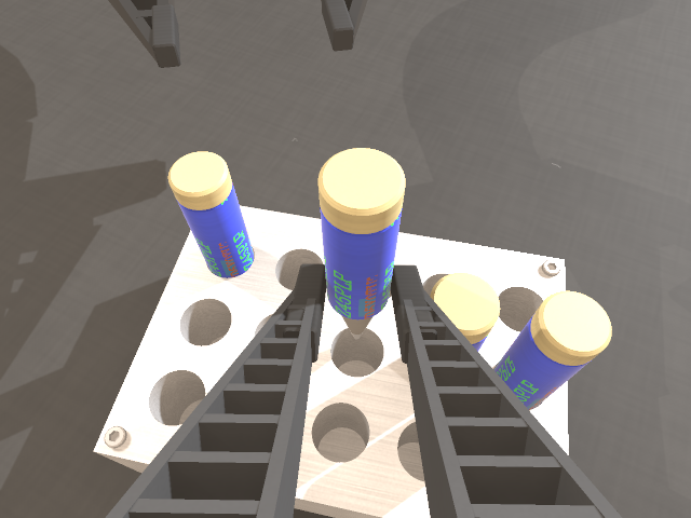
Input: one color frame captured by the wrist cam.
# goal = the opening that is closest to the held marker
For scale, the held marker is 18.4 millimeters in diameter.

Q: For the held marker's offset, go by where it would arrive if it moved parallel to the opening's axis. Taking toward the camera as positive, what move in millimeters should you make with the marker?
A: 4.3 mm
